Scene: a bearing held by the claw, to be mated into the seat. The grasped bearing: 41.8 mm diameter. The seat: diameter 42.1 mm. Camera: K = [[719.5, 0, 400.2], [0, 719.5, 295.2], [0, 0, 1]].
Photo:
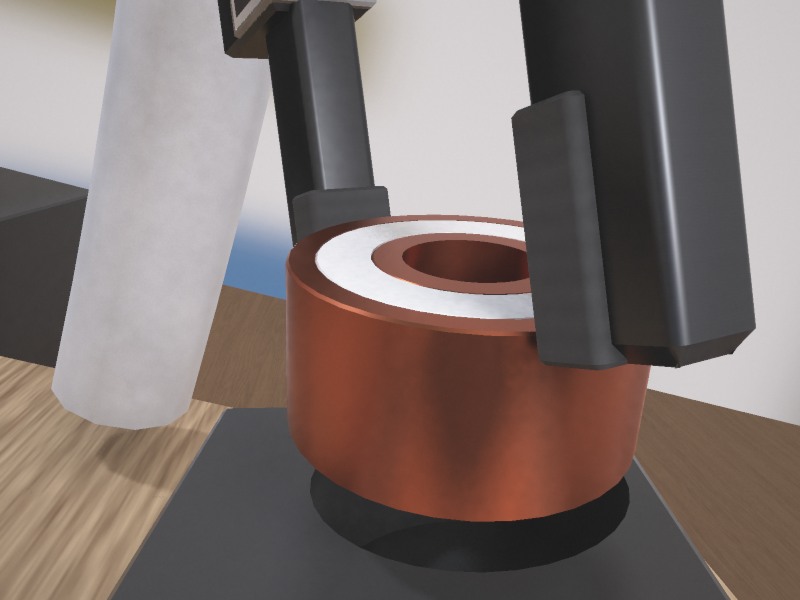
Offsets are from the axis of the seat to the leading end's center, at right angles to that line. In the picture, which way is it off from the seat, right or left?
left
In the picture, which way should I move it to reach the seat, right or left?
right
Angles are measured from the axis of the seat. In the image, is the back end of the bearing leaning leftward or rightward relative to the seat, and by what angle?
Rightward, 4.2°
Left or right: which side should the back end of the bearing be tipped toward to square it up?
Left
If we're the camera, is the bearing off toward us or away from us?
toward us
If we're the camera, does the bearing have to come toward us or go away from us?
away from us
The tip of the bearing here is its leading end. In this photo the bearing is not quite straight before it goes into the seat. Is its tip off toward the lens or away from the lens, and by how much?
Away from the lens, 6.0°
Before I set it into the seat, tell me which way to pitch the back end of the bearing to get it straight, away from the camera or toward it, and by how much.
Away from the camera by 6.0°
